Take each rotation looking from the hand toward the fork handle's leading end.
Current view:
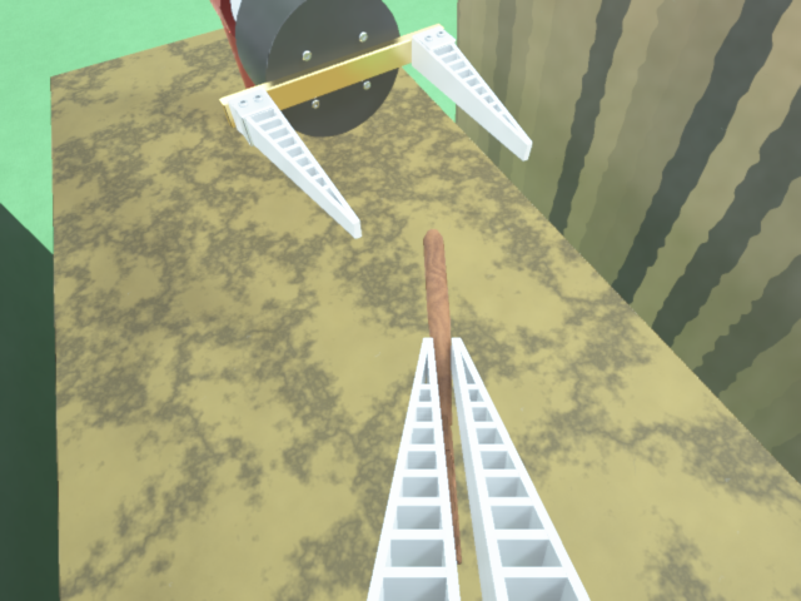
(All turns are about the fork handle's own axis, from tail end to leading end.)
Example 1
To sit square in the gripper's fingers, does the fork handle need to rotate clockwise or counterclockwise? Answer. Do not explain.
Clockwise
